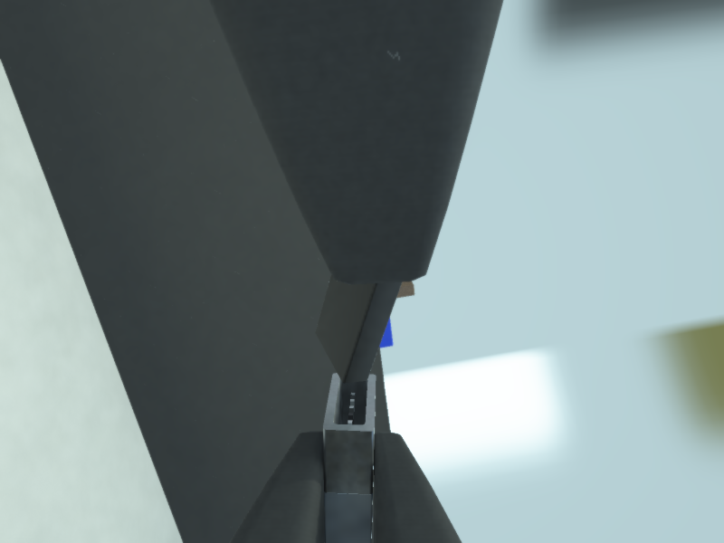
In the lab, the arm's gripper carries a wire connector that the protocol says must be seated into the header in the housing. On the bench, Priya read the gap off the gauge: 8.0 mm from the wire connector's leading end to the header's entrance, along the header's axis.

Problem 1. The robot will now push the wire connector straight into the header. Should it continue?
Not yet. Swing the wire connector's tail end 14.3° left and 8.3° to the far side, pivoting on its leading end. Turn it 28.2° clockwise, as seen from its tail end. Move the wire connector 2.0 mm right and 0.6 mm to the near side. Then guide it straight in.

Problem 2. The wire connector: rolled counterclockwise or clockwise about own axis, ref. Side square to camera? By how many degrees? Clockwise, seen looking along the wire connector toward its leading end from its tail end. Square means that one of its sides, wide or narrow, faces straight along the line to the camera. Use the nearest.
Counterclockwise, 33.1°

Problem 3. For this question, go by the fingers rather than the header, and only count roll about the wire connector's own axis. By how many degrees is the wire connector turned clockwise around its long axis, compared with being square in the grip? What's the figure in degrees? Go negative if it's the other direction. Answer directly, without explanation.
-31.4

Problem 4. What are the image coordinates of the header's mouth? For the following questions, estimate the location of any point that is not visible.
[351, 399]

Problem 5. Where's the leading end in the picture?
[339, 356]

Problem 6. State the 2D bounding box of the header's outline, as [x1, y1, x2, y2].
[332, 377, 367, 425]

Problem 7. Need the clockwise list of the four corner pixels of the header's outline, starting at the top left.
[339, 377], [367, 378], [365, 425], [332, 424]

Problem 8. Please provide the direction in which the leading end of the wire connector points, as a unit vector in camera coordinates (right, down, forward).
[-0.26, 0.85, 0.45]

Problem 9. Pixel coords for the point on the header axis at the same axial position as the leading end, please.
[351, 357]

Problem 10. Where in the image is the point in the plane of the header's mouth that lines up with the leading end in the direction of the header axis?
[339, 397]
